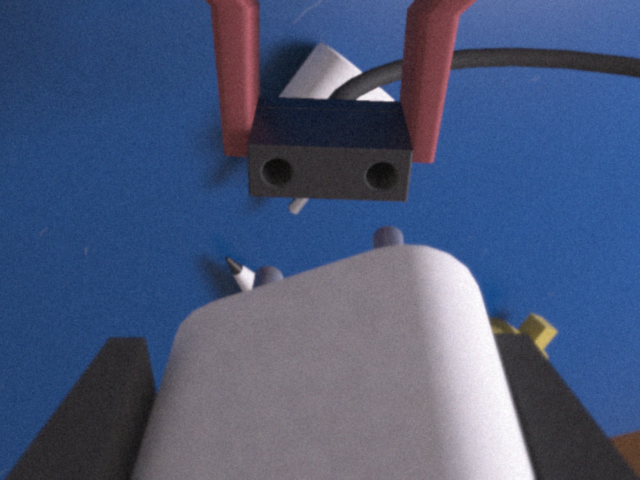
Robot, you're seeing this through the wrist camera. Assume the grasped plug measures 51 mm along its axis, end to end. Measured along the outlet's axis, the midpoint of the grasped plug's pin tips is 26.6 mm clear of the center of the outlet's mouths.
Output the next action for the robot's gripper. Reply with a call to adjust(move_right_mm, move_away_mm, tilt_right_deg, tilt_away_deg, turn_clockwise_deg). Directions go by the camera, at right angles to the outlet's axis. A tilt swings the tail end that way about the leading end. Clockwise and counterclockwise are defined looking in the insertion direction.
adjust(0.5, 0.4, 1, 0, 25)
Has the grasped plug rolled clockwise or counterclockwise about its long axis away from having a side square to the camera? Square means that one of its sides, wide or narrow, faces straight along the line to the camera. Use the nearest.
counterclockwise
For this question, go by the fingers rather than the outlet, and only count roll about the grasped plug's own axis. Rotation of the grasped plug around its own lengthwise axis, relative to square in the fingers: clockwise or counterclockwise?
counterclockwise
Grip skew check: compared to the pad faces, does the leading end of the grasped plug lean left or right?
right
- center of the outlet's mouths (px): (329, 174)
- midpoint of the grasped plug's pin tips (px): (326, 256)
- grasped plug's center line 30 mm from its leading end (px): (321, 413)
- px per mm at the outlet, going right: 5.5
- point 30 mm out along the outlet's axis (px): (330, 272)
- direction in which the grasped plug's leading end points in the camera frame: [0.03, -0.55, 0.83]
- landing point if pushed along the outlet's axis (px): (326, 172)
